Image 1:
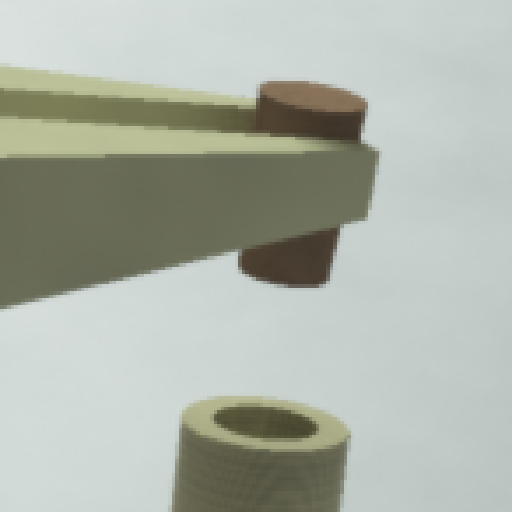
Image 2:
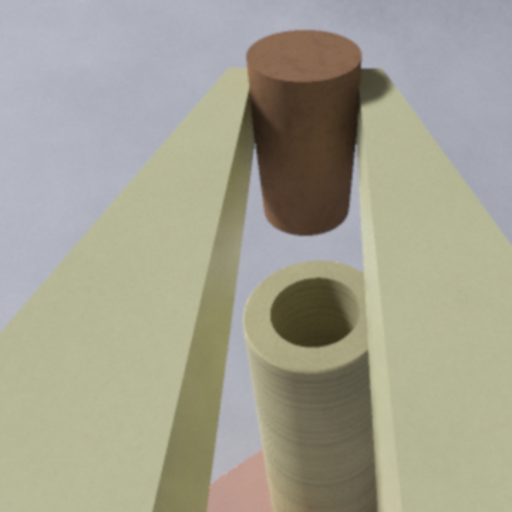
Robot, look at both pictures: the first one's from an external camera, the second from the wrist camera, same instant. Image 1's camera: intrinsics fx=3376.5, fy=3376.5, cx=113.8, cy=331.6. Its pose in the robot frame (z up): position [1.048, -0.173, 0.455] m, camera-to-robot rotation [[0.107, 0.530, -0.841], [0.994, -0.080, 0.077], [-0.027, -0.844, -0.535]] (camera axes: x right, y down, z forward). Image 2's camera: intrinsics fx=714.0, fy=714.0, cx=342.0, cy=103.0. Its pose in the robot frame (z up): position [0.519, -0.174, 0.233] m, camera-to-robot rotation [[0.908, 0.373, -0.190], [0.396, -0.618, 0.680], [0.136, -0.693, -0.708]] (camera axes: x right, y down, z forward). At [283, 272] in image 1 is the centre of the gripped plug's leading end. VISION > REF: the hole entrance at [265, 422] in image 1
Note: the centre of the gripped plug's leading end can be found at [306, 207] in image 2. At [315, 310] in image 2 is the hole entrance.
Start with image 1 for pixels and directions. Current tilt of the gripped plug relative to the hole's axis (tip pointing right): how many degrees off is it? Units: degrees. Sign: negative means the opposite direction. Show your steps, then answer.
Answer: Tip at [283, 272]
30 mm back along its center line: [308, 125]
If it were straight, that would be at [301, 123]
The difference has a component of 7.2 px right
At about 5.21 px/mm, that's 7.2 / 5.21 = 1.4 mm
Its back end leans asin(1.4 / 30) = 3° that way, so its tip points left
Final answer: -3
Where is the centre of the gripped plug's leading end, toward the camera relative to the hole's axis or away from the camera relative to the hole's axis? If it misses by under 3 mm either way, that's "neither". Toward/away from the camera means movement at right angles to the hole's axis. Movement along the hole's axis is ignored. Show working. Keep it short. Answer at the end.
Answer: Image 1: tip at [283, 272], hole at [265, 422]
Image 2: tip at [306, 207], hole at [315, 310]
Let g be the gap along the axis, d the offset away from image 1's camera, and s the offset to the right in image 1
s ≈ 0.0 mm
In image 1 it looks 29.5 mm out along the axis: 0.95 g + 0.31 d = 29.5
In image 2 it looks 0.0 mm across the axis (right is positive): -0.77 d + 0.64 s = 0.0
Solving: g = 31.1 mm, d = 0.0 mm
Final answer: neither
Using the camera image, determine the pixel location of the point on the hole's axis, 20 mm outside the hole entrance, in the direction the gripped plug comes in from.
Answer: [277, 326]
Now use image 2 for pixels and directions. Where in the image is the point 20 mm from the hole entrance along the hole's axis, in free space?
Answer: [310, 246]
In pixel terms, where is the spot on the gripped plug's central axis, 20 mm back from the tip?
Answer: [305, 127]
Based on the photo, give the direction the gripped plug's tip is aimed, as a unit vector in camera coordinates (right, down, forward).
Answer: [-0.01, 0.86, 0.51]
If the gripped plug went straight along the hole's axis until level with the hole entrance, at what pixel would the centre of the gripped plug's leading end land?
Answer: [315, 310]
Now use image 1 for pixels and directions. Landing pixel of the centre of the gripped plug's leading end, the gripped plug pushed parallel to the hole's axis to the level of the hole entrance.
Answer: [265, 422]
